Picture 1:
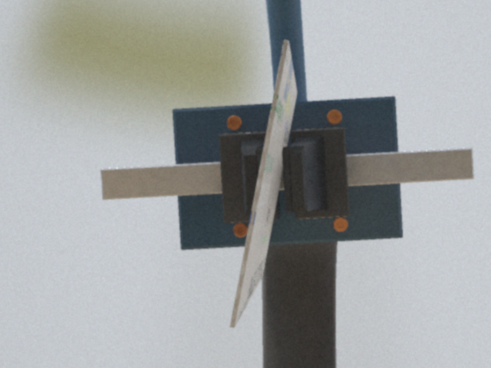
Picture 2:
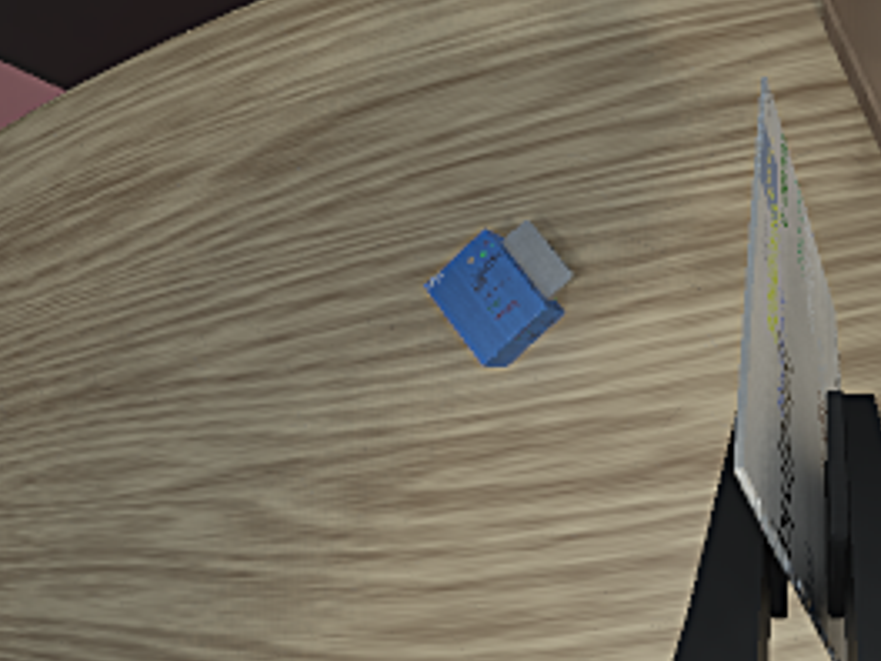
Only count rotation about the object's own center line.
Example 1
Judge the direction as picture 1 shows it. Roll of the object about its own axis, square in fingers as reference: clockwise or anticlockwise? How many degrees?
clockwise, 14°

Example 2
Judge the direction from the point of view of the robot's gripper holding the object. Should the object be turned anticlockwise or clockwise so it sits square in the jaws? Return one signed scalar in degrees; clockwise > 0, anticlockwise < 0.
+14
